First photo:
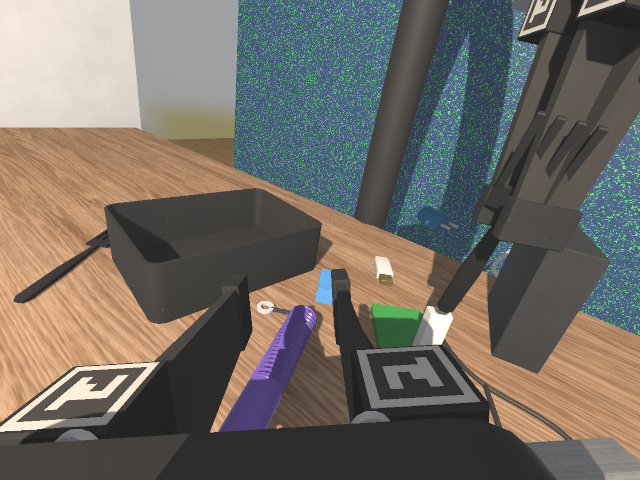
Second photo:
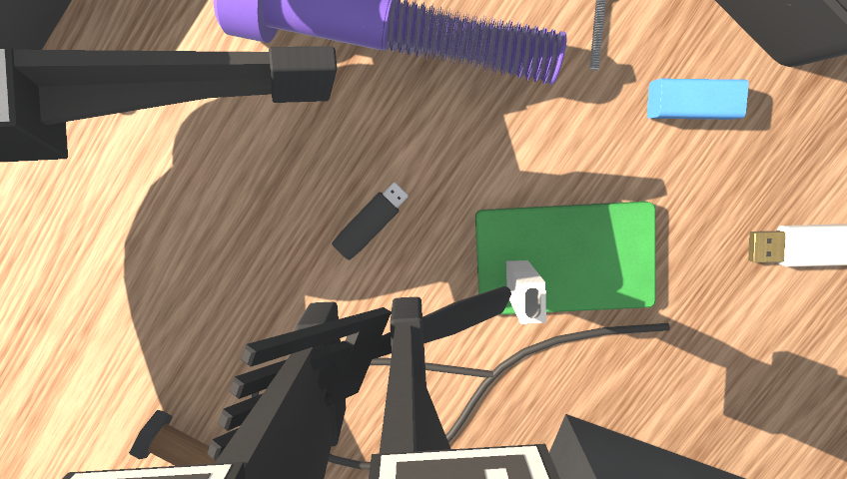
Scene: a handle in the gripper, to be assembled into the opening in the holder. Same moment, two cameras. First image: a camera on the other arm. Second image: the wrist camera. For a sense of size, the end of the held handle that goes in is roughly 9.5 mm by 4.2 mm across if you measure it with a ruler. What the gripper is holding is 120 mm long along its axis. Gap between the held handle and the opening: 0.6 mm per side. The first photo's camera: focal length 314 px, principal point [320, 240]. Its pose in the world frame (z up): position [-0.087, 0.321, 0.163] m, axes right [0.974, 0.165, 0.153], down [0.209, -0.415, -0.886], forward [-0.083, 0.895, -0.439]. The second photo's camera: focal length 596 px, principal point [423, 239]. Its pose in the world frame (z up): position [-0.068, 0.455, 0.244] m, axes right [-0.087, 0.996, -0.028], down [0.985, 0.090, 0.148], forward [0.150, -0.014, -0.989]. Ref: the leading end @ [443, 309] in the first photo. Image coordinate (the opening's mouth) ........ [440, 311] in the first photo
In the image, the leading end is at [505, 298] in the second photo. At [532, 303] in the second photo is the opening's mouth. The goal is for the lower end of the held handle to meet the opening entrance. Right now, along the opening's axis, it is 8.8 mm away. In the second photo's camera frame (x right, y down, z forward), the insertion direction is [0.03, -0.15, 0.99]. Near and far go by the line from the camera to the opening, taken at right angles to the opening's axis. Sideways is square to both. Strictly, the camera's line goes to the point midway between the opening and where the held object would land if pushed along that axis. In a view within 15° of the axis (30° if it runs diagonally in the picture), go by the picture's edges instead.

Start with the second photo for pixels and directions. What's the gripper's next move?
Tilt the handle's tail end 19° right and 18° to the far side, pivoting on its leading end. Roll it 26° counterclockwise, as seen from its tail end. Move the handle 7.3 mm right and 8.1 mm to the far side. Then push it straight in.

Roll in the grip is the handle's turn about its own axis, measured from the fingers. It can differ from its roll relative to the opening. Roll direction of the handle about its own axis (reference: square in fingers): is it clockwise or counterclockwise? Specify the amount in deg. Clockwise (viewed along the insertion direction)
28° clockwise

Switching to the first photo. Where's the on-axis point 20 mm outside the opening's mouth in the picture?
[450, 285]

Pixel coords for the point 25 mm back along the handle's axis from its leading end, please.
[458, 288]

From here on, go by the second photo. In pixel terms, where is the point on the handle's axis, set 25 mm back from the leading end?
[476, 309]

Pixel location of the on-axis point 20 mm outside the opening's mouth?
[543, 319]

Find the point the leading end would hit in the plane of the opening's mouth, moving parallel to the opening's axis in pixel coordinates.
[502, 292]

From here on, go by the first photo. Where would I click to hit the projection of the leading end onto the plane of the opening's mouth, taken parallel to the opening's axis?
[438, 321]

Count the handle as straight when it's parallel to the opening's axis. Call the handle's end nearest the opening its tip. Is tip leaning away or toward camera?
away

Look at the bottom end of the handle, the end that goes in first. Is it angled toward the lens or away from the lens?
away
